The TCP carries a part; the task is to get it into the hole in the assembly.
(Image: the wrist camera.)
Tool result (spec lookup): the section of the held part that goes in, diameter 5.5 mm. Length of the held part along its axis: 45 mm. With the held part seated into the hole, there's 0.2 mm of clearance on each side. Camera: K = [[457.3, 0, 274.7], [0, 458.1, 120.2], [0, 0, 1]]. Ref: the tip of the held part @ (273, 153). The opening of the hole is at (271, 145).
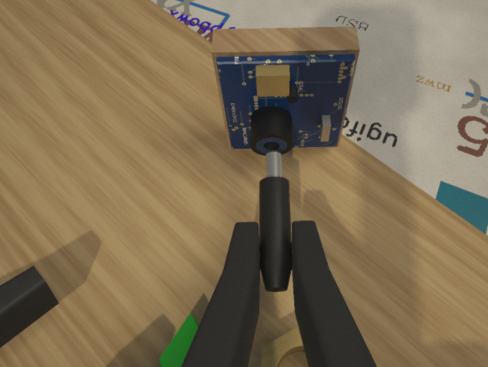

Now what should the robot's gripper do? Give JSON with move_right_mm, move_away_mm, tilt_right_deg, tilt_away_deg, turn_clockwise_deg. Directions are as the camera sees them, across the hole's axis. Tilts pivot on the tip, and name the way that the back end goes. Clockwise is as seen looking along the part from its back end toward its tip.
{"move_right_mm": -0.6, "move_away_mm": 2.3, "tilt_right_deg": 0, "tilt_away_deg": -2, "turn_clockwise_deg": 0}
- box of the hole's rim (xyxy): [263, 141, 279, 149]
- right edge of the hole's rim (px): (279, 145)
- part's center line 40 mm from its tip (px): (276, 271)
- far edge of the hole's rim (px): (271, 149)
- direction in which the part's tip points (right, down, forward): [-0.02, -0.86, 0.52]
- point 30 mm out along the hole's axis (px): (273, 226)
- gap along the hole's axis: 0.43 cm
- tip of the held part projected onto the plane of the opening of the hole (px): (273, 142)
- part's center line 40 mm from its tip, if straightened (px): (275, 270)
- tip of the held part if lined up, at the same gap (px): (271, 156)
